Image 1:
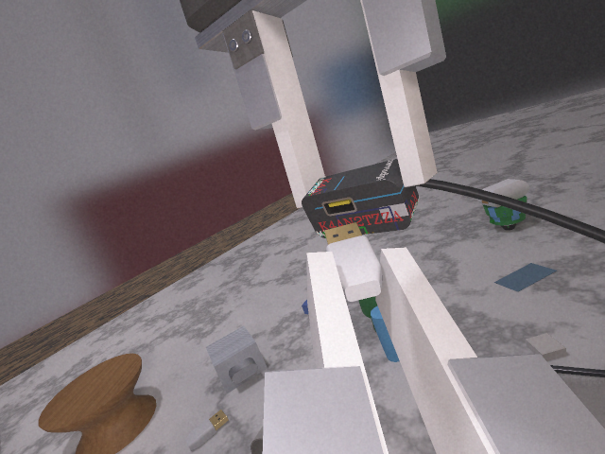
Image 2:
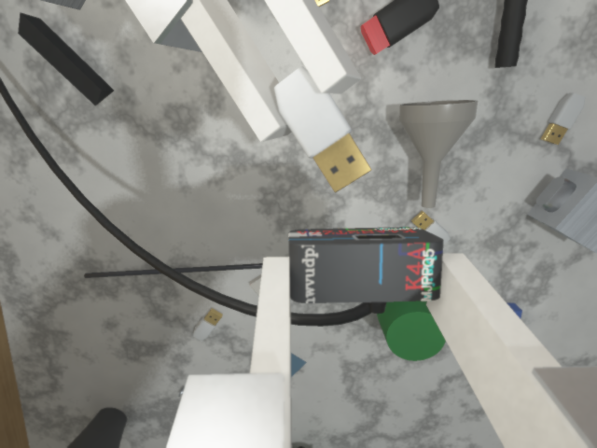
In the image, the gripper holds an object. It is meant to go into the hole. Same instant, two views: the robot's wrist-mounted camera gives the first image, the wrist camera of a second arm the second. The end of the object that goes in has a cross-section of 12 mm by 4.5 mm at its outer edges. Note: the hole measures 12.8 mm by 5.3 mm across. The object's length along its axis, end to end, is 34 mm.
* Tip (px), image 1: [341, 231]
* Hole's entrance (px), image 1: [339, 206]
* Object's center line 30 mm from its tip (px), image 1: [360, 282]
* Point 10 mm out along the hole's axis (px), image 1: [329, 220]
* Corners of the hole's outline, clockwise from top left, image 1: [323, 204], [350, 198], [355, 209], [328, 214]
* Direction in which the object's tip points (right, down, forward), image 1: [-0.06, -0.48, 0.88]
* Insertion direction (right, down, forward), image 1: [0.45, -0.58, 0.68]
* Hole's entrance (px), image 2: [378, 237]
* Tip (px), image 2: [353, 181]
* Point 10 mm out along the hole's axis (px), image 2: [379, 202]
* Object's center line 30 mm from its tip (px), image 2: [296, 90]
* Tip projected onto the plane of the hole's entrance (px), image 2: [352, 236]
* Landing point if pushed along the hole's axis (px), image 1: [356, 207]
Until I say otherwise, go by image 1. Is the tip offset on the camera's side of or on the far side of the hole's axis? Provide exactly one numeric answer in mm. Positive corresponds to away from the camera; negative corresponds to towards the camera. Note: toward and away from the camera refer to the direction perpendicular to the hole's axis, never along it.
-4.5
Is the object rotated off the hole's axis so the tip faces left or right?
Left
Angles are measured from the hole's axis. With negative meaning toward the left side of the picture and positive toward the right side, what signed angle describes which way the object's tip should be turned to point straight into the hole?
+23°
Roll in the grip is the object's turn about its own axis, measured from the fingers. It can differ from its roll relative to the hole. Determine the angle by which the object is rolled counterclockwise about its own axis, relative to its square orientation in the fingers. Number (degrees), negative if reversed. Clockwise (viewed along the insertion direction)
13
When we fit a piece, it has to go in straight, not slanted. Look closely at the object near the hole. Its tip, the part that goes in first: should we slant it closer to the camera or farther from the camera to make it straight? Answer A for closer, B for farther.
A
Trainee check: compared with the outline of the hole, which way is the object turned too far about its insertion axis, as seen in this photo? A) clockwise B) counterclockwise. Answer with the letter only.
A
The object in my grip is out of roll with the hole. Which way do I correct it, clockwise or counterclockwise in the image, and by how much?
Counterclockwise, by 12°.
